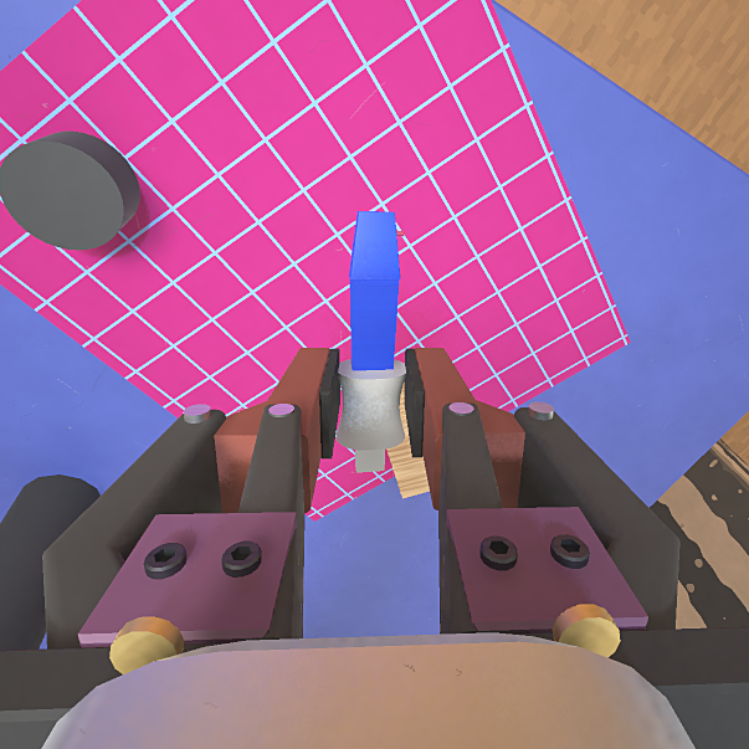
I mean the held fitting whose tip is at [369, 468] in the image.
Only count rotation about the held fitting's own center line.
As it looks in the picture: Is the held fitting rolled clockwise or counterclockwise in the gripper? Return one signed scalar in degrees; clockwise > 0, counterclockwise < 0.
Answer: -7
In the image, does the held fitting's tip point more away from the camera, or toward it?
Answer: away
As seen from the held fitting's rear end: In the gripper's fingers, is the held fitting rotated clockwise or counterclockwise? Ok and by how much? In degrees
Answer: counterclockwise, 7 deg
